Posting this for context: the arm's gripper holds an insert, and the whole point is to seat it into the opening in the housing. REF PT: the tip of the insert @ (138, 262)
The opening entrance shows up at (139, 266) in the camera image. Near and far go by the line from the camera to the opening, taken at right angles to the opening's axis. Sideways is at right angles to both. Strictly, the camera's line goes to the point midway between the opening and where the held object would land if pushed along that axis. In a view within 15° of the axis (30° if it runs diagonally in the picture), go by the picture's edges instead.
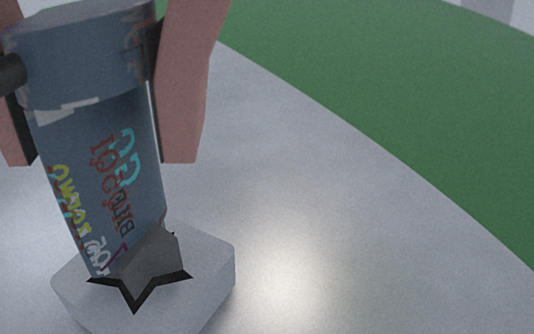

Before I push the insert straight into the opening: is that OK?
Not yet. Twist the insert 2.5° clockwise, as seen from its upper end. Then guide it straight in.
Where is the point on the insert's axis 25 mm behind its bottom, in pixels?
(116, 193)
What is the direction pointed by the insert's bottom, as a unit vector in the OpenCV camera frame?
[0.00, 0.78, 0.62]
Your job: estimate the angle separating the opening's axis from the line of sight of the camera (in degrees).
41.6
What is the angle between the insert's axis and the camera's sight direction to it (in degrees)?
42.2
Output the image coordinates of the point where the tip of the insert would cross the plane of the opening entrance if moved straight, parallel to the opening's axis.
(139, 265)
